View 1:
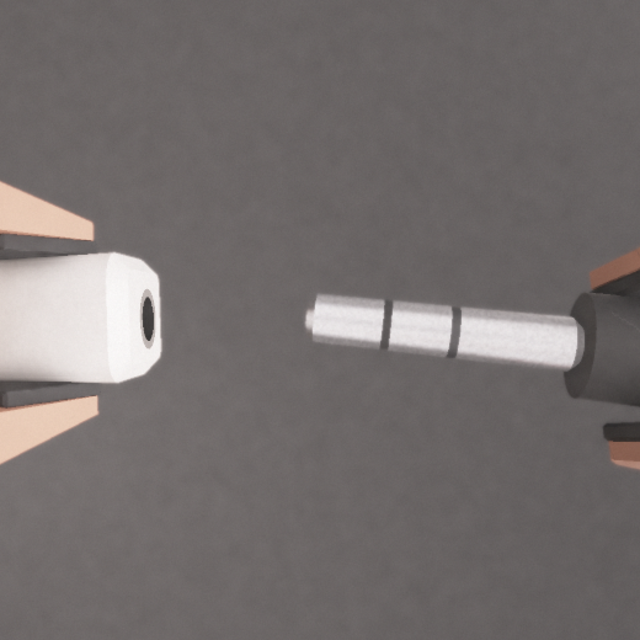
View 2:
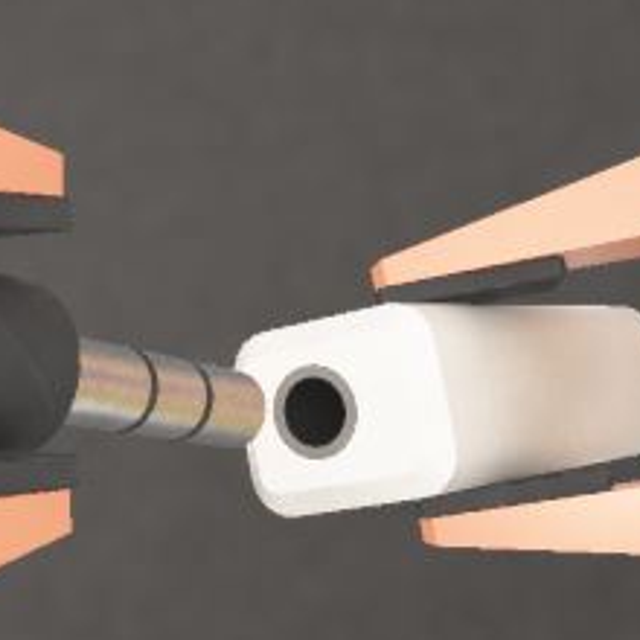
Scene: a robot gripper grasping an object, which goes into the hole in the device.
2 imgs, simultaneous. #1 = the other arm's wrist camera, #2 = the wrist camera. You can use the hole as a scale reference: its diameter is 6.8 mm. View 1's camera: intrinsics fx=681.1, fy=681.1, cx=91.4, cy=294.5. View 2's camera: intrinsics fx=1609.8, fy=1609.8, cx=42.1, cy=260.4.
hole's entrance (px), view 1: (148, 318)
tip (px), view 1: (307, 316)
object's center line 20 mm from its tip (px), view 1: (480, 334)
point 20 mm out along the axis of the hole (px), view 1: (284, 315)
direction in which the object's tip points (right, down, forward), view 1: [-0.92, -0.10, 0.37]
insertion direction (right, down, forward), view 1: [-0.94, 0.04, 0.34]
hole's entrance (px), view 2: (314, 412)
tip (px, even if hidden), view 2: (238, 410)
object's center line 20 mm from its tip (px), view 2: (95, 384)
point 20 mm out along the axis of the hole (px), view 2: (199, 423)
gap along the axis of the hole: 23 mm
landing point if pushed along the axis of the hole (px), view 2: (371, 398)
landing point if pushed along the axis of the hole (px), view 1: (136, 320)
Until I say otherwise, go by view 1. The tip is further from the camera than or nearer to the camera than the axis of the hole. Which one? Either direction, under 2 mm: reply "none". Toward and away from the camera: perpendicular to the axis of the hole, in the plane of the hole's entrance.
nearer
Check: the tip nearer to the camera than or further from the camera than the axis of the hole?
nearer
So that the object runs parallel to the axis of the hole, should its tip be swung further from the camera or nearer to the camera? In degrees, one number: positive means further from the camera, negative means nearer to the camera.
-2.0
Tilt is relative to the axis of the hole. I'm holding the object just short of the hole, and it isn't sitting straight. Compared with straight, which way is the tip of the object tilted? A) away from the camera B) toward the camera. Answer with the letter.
A
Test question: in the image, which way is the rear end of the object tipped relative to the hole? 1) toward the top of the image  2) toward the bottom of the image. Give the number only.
2
